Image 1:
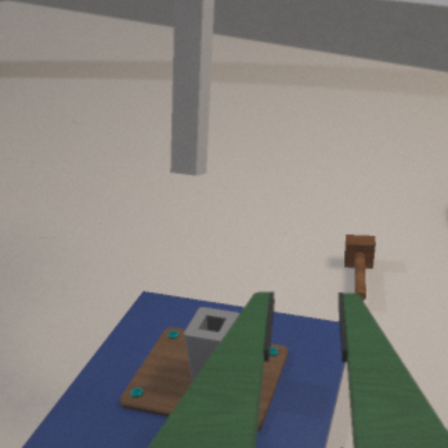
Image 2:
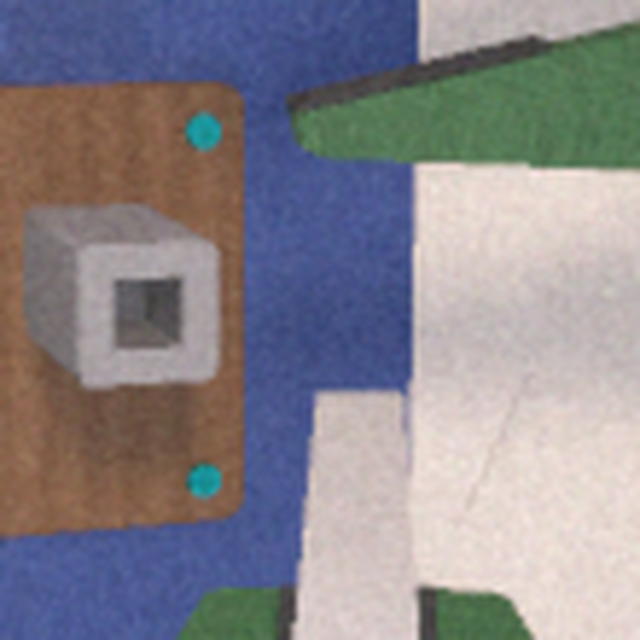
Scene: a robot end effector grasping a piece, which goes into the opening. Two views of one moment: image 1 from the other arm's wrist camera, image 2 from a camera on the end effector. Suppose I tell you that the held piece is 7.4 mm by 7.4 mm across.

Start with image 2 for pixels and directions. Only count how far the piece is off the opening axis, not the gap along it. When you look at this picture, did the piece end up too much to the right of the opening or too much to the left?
right
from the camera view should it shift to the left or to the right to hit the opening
to the left
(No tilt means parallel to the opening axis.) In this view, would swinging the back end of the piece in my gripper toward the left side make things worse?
Yes
